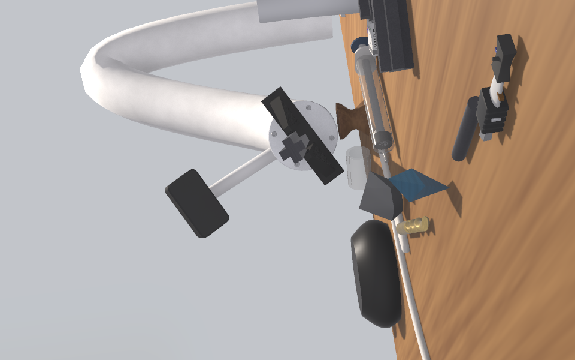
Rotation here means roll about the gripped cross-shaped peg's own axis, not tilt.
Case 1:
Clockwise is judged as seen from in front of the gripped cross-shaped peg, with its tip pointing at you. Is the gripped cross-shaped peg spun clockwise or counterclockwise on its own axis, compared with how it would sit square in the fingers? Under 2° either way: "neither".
Clockwise

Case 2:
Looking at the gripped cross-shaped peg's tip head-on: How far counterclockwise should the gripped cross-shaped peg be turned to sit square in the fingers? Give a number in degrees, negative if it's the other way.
7.5

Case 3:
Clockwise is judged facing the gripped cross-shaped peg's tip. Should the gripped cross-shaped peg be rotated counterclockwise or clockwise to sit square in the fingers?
Counterclockwise
